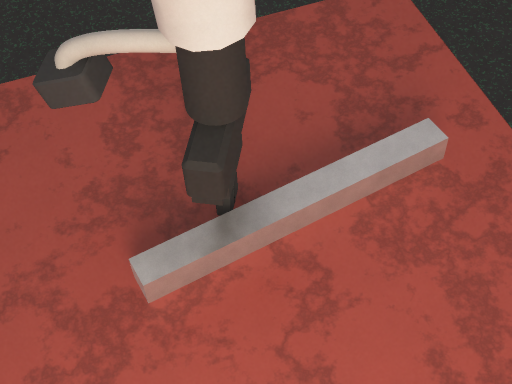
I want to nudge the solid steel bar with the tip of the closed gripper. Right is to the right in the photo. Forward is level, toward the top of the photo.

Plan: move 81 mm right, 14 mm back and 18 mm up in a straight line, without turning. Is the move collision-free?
No
